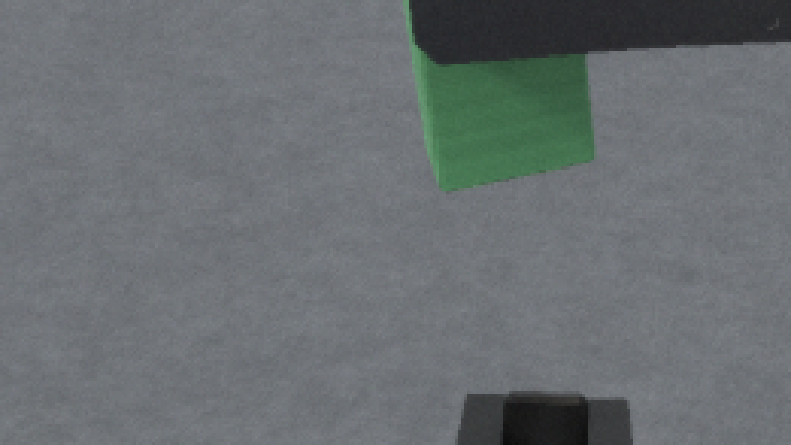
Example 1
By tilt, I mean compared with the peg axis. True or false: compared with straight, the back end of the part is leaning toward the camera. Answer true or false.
true
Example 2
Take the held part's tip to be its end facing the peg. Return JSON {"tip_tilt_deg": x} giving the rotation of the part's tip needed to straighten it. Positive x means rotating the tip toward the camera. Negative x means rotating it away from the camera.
{"tip_tilt_deg": 17}
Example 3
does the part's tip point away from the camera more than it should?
yes
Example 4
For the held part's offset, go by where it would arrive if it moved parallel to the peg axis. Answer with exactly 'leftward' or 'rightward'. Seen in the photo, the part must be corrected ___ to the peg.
rightward
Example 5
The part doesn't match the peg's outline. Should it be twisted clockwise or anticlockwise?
clockwise
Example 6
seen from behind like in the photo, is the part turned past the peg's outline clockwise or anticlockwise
anticlockwise
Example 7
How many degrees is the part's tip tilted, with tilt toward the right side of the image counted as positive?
7°
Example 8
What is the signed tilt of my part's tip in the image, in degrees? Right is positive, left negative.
7°
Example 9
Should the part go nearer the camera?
No
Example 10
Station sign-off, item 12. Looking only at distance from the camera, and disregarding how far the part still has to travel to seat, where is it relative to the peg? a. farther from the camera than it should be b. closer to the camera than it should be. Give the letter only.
b
